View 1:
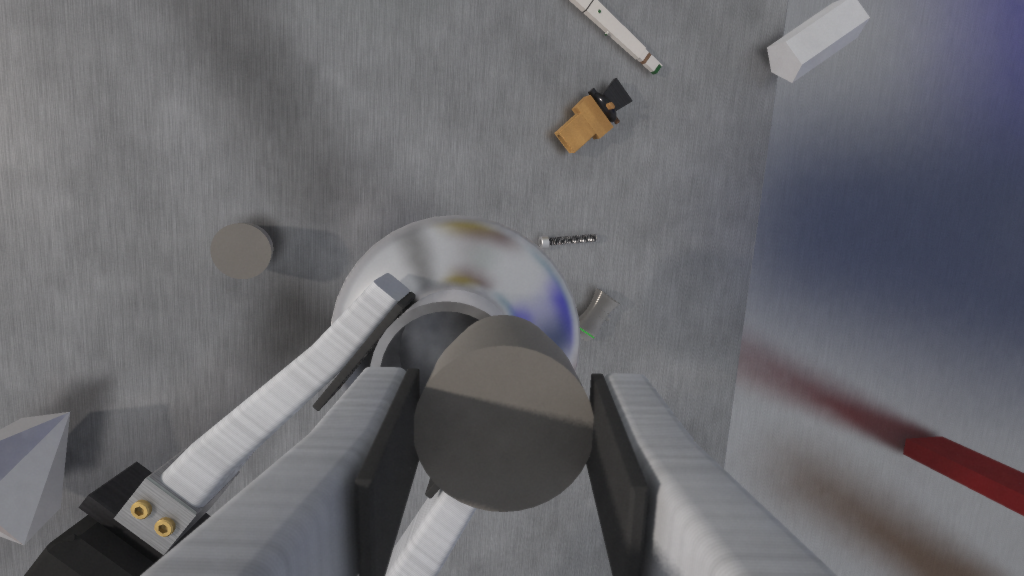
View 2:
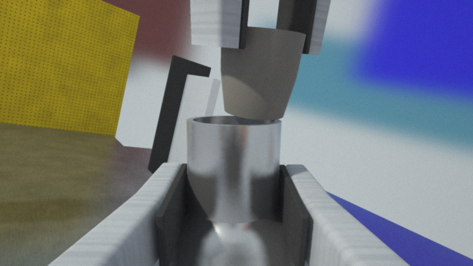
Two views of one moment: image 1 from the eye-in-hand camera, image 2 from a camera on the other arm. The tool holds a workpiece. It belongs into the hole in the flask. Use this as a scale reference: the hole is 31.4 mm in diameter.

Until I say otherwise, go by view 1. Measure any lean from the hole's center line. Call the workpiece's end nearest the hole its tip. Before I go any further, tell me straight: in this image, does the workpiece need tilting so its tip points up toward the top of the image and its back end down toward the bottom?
No

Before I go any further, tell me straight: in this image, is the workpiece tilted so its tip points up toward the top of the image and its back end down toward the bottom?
Yes

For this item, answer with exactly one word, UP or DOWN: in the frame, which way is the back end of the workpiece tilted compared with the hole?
DOWN

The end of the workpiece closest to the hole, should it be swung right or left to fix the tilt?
It should be swung left.

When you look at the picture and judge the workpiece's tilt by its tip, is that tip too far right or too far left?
The tip is too far right.

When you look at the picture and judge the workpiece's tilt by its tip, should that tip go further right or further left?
The tip should go further left.

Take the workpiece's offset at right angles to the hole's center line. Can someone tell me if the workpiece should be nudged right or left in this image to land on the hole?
It should be nudged left.

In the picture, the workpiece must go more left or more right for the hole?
More left

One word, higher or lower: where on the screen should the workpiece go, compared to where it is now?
lower

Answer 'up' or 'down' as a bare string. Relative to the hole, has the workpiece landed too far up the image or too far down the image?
up
